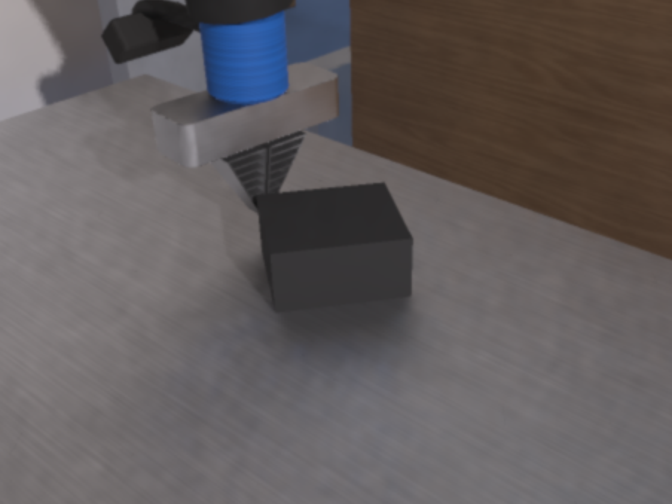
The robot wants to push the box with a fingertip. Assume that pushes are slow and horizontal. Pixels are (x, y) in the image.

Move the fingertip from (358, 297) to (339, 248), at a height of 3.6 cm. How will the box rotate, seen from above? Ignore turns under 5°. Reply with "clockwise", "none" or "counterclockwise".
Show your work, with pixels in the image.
In the image, it goes mostly up.
The center of mass is at (332, 244). Projected to the push's height, it's at (331, 226).
The push's line passes through the center of mass.
Pushing up, through the center of mass, slides it with almost no turn.
Answer: none
